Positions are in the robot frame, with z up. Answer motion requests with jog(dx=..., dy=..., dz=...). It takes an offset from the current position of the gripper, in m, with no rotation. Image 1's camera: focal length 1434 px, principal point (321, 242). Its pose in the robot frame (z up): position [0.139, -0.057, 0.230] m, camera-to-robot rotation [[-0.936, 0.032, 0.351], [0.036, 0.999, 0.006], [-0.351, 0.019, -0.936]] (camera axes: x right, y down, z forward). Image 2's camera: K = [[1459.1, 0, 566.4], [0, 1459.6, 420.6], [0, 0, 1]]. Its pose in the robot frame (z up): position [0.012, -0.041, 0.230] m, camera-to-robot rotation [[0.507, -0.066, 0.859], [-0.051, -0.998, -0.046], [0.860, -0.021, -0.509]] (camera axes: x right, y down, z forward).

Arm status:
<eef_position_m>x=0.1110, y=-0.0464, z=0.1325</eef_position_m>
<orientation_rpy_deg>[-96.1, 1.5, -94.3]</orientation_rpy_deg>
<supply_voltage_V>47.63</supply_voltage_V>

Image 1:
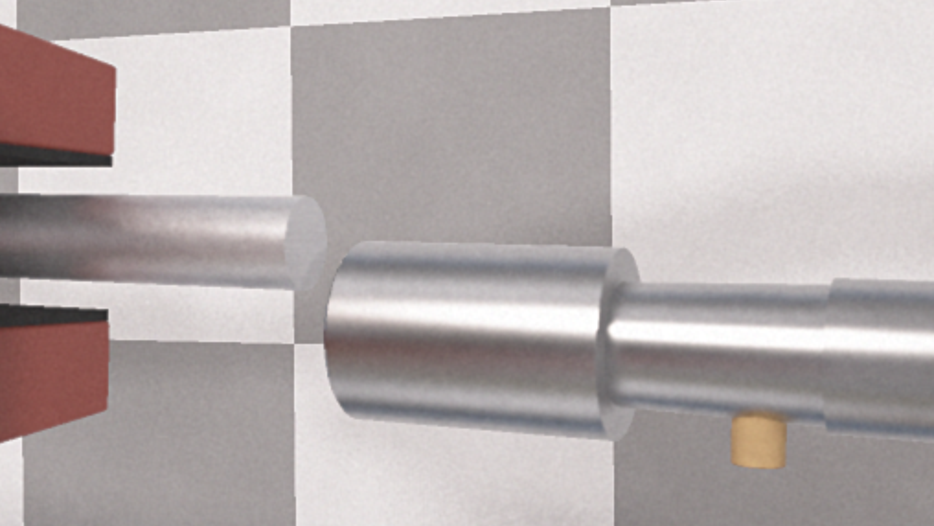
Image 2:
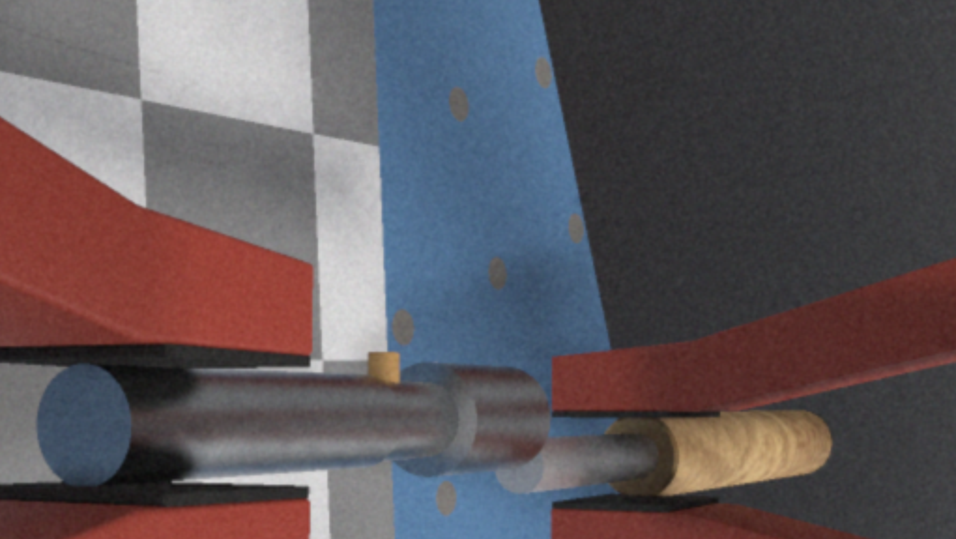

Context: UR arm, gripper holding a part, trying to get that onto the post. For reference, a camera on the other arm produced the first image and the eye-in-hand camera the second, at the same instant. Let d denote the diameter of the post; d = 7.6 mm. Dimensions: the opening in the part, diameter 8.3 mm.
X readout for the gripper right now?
0.1110 m

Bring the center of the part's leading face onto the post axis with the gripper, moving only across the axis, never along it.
jog(dx=-0.0004, dy=-0.0066, dz=-0.0007)

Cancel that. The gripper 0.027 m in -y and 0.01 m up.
jog(dx=0.0000, dy=-0.0270, dz=0.0100)

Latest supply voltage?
47.63 V
